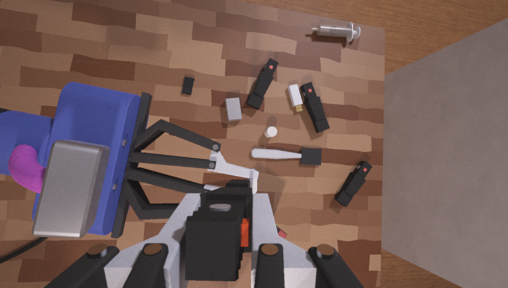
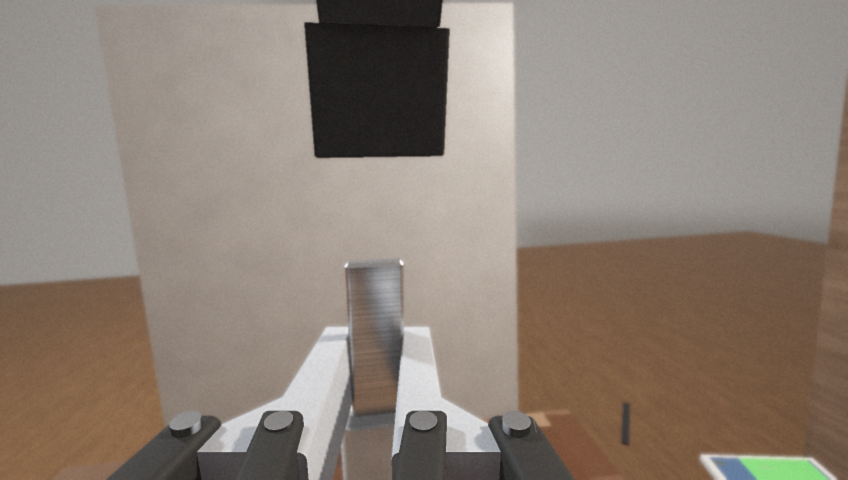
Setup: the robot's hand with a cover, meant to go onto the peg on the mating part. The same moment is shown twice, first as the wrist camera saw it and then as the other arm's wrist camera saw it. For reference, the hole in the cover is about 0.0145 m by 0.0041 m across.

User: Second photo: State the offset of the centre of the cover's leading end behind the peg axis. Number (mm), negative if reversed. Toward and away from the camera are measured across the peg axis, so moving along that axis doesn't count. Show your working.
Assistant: Leading end at (378, 150), peg at (374, 260)
Gap along the axis ≈ 25.8 mm
Pushed straight on, it lands at (380, 272)
Its miss has a component of 12.3 px toward the viewer
Scale that way ≈ 1.9 px/mm
Offset = 12.3 / 1.9 = 6.5 mm
Answer: -6.5
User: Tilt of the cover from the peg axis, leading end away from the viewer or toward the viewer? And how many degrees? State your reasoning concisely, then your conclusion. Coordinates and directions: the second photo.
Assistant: Leading end at (378, 150)
20 mm back along its center line: (376, 34)
If it were straight, that would be at (376, 34)
The difference has a component of 0.4 px toward the viewer
At about 0.54 px/mm, that's 0.4 / 0.54 = 0.7 mm
Its back end leans asin(0.7 / 20) = 2° that way, so its leading end points away from the viewer
Answer: 2 degrees away
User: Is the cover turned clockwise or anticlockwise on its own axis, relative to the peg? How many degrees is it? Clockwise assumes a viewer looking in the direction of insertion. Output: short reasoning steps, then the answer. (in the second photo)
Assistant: Across its leading end, its midline runs from (315, 151) to (438, 149)
Matched to the peg, that would run from (315, 151) to (438, 149)
So it's rolled about 0°
Answer: 0 degrees
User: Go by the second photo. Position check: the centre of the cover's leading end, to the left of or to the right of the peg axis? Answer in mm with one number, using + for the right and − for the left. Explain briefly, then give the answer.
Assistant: Leading end at (378, 150), peg at (374, 260)
Gap along the axis ≈ 25.8 mm
Pushed straight on, it lands at (380, 272)
Its miss has a component of 6.3 px to the right
Scale that way ≈ 4.58 px/mm
Offset = 6.3 / 4.58 = 1.4 mm
Answer: +1.4
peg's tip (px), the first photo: (250, 190)
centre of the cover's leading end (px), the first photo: (240, 197)
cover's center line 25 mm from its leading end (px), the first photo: (235, 205)
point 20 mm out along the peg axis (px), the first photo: (250, 194)
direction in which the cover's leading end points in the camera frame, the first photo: [0.04, 0.04, 1.00]
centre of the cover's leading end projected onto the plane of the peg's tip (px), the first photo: (242, 191)
